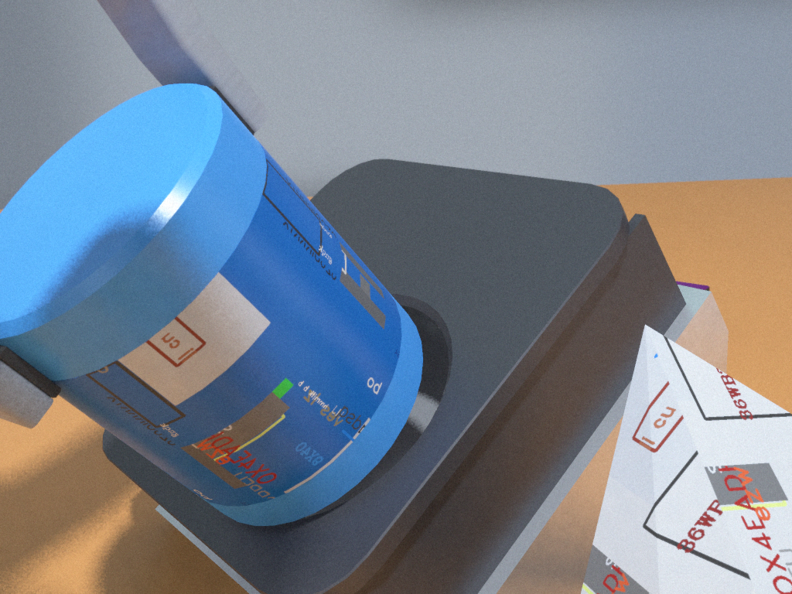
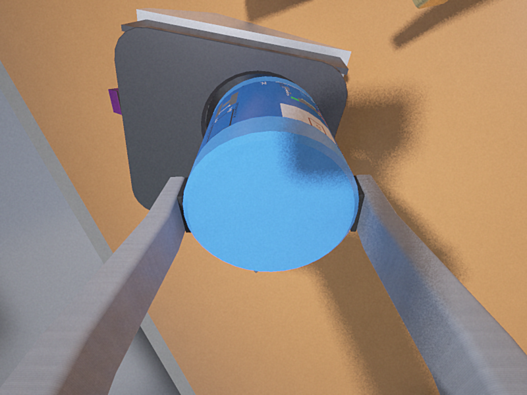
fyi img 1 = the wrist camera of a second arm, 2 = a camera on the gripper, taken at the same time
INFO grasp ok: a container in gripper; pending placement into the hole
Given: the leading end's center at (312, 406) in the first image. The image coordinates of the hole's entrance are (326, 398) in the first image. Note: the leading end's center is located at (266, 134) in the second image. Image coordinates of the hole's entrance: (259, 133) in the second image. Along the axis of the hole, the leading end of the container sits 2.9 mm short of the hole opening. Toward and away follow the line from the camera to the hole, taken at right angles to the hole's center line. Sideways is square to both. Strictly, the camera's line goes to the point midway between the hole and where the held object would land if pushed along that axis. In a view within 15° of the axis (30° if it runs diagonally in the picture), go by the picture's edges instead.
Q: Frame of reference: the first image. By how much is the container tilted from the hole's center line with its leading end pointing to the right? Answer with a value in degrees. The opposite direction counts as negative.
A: 4
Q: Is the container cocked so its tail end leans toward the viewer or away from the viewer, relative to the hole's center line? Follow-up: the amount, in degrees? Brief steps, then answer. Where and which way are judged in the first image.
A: If it were straight, the container would be seen about 54° from end-on
It's seen about 51° from end-on
Its tail end leans 54 - 51 = 3° toward the viewer, so its leading end points away from the viewer
So: toward, 3 degrees
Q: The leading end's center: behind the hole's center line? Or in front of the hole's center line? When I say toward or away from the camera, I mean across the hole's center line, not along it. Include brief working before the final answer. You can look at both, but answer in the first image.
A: The first image: leading end at (312, 406), hole at (326, 398)
The second image: leading end at (266, 134), hole at (259, 133)
Let g be the gap along the axis, d the offset away from the first image's camera, and s the offset to the right in the first image
s ≈ -3.9 mm
In the first image it looks 0.8 mm out along the axis: 0.81 g + 0.59 d + 0.01 s = 0.8
In the second image it looks -0.5 mm out along the axis: 0.41 g + 0.9 d - 0.17 s = -0.5
Solving: g = 3.0 mm, d = -2.6 mm
So: in front
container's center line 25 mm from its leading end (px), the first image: (249, 349)
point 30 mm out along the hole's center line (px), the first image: (258, 320)
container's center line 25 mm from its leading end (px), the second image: (267, 152)
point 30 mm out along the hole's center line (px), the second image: (254, 156)
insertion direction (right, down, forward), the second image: [0.08, -0.59, 0.81]
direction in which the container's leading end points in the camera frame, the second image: [-0.01, -0.58, 0.82]
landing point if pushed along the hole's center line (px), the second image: (266, 132)
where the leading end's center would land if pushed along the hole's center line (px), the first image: (318, 413)
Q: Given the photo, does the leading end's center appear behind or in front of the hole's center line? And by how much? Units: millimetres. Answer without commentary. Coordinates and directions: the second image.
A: in front, 1.7 mm
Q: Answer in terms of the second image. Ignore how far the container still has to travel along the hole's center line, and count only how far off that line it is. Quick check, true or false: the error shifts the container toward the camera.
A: True
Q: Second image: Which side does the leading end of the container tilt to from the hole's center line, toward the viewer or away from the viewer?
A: away
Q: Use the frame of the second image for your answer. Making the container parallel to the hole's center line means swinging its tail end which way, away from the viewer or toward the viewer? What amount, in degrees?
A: away, 2 degrees
